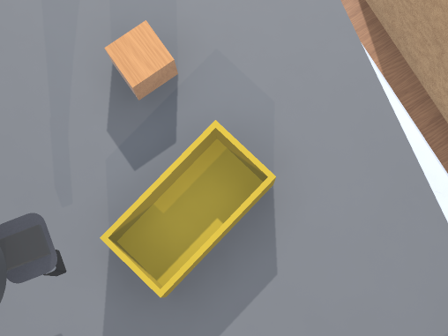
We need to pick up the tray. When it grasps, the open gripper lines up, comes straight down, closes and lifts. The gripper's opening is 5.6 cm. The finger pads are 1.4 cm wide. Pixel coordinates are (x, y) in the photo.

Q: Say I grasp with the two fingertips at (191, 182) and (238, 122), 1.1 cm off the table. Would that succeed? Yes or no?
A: Yes
